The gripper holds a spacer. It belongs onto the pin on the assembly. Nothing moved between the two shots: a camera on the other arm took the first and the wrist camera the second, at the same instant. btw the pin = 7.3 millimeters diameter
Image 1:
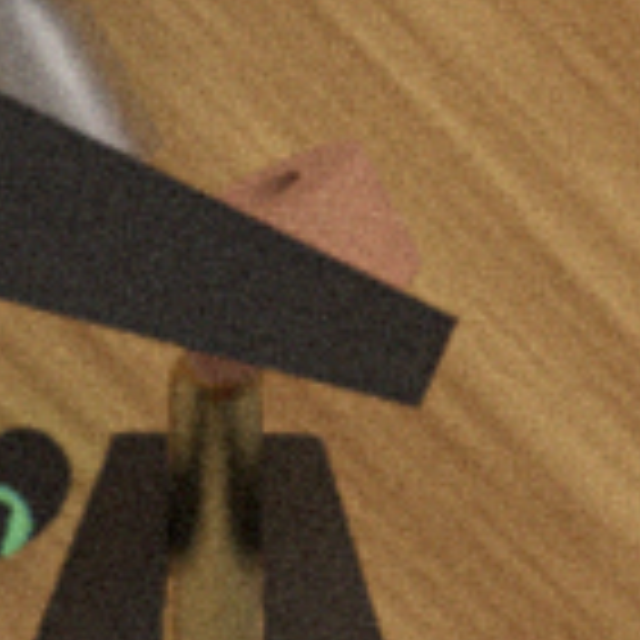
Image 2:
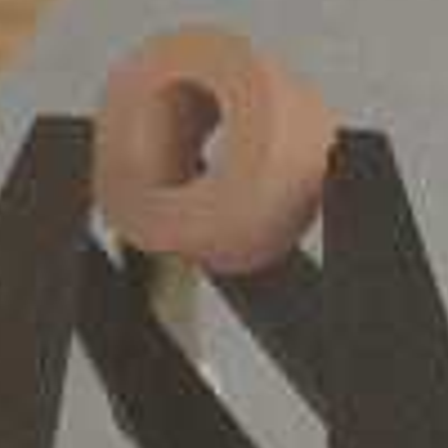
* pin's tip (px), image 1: (215, 366)
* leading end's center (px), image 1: (310, 317)
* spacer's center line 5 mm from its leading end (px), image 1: (278, 259)
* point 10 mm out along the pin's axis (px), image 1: (215, 255)
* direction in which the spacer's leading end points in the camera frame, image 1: [0.47, 0.87, 0.13]
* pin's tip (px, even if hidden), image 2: (155, 210)
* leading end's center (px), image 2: (241, 163)
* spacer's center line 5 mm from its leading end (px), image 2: (209, 149)
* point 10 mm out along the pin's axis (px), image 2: (152, 168)
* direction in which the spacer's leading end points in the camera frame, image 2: [0.56, 0.39, 0.73]
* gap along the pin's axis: 6.7 mm
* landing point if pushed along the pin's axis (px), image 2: (240, 191)
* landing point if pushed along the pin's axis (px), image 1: (308, 391)

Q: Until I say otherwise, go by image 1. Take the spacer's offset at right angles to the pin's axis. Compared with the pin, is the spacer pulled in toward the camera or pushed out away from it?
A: Pulled in

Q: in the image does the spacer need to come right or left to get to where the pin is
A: left

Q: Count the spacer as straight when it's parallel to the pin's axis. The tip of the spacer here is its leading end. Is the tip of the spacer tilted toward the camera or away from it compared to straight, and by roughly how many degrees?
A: Toward the camera, 18.1°

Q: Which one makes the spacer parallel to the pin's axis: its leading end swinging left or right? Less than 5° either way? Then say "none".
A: left

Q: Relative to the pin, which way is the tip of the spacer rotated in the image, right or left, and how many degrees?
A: Right, 28.8 degrees
